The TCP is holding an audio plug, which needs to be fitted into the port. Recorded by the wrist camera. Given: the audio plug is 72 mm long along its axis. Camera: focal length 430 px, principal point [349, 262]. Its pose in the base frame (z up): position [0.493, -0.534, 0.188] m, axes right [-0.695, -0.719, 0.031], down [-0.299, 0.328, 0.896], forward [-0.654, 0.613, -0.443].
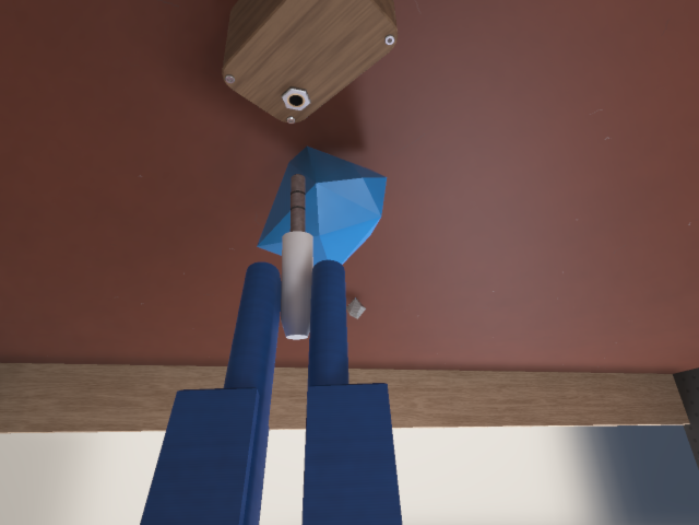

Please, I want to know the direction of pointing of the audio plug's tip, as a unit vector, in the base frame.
[0.06, -0.05, -1.00]
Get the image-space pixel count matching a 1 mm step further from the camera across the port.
1.6
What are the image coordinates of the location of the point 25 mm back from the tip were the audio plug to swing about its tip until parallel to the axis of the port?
[296, 225]
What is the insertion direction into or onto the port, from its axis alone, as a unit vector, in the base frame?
[0.00, 0.00, -1.00]
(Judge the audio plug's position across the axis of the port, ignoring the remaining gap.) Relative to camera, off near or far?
Far
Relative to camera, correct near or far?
Near
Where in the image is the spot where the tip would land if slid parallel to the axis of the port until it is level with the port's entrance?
[300, 106]
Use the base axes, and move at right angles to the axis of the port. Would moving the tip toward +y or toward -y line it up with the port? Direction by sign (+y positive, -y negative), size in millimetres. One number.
-1.3
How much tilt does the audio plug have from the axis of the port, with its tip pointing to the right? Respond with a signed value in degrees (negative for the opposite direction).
-1.0
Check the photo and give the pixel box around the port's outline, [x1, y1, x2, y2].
[288, 94, 303, 105]
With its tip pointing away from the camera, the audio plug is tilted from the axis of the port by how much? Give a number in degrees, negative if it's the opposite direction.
-4.4
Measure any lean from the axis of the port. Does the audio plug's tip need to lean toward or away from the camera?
It needs to lean away from the camera.
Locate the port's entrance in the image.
[296, 100]
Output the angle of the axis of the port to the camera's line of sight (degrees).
43.2°
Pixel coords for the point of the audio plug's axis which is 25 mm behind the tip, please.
[297, 227]
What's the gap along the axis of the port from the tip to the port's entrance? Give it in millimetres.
42.7 mm
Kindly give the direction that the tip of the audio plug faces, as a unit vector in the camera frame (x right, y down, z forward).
[-0.04, -0.93, 0.37]
